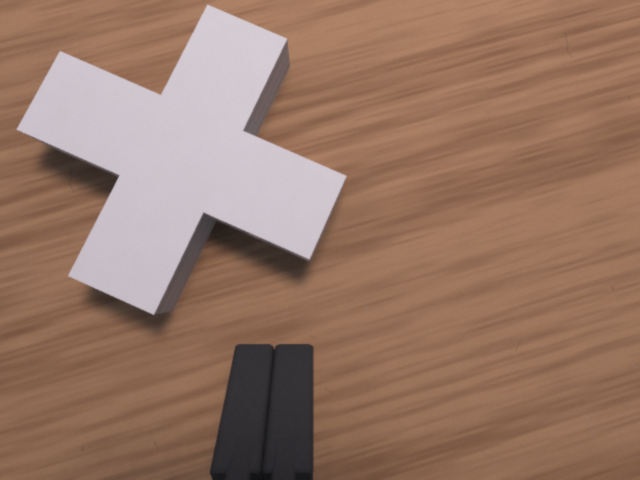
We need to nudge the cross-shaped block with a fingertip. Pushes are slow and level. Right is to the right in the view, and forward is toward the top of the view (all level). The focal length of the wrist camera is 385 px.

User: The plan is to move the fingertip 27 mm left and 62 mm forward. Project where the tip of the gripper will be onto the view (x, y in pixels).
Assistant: [184, 141]

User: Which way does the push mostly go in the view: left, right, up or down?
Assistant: up

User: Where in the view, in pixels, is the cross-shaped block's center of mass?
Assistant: [189, 160]

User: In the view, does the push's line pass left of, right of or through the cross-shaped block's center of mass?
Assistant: Through it

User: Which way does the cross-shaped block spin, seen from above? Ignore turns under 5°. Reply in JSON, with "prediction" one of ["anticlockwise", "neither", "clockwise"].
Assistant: {"prediction": "neither"}
